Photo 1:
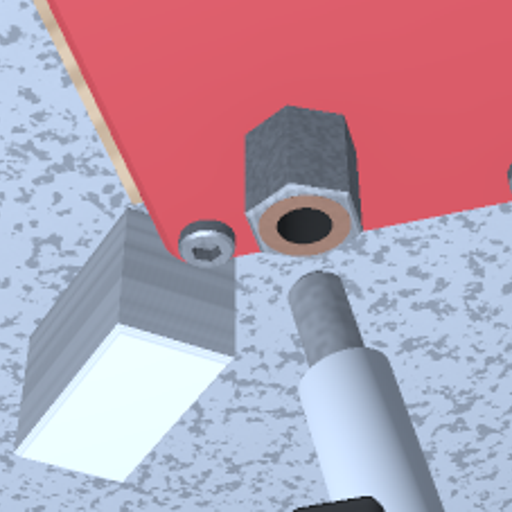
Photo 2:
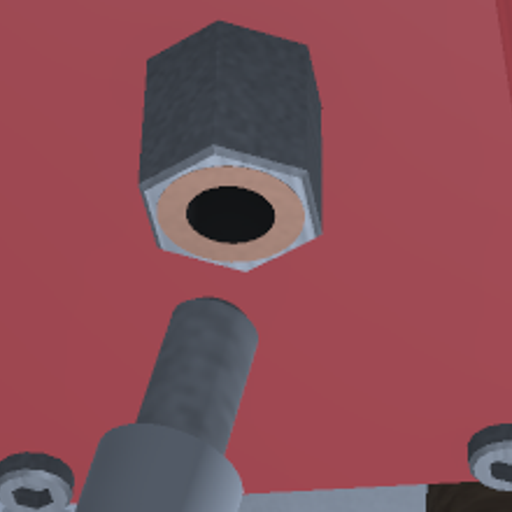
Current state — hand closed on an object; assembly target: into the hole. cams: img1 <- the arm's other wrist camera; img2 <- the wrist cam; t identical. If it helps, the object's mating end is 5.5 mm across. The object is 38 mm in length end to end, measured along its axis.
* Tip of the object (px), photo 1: (312, 284)
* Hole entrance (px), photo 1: (304, 225)
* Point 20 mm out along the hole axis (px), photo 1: (312, 402)
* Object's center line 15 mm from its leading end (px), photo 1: (357, 416)
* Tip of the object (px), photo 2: (218, 317)
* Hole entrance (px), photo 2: (230, 214)
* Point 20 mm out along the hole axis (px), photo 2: (221, 496)
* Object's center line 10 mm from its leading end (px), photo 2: (174, 456)
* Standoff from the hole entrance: 0.76 cm
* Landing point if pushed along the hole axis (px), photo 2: (221, 218)
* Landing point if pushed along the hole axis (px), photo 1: (309, 222)
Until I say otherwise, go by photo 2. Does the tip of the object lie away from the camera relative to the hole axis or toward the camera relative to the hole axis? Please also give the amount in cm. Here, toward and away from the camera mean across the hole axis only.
0.04 cm away
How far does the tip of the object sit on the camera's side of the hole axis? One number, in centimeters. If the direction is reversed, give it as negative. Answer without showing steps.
-0.04
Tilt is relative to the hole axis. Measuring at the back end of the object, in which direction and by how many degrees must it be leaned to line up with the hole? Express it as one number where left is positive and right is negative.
-13°
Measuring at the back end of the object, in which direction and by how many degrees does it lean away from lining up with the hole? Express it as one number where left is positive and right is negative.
+13°
